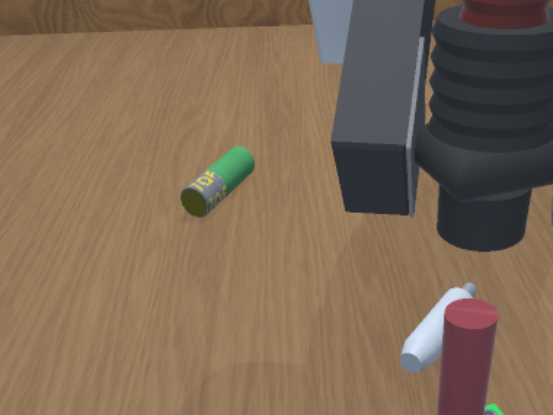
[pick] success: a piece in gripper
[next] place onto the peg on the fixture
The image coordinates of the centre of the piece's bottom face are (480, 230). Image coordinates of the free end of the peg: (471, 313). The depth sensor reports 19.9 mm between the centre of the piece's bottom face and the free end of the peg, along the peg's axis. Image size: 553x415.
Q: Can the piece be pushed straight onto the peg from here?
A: Yes. It's lined up and straight, so guide it straight on.

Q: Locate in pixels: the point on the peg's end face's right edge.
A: (498, 315)

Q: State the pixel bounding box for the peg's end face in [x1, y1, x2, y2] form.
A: [444, 298, 498, 329]

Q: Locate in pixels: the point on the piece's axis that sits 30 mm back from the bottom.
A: (498, 63)

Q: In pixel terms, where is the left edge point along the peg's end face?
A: (444, 311)

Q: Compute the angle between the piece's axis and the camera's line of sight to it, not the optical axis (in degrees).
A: 63°

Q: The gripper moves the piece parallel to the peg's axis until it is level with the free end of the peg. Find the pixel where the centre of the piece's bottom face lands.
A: (471, 313)

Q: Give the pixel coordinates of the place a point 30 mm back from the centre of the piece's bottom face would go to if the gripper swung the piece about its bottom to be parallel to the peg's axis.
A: (498, 63)
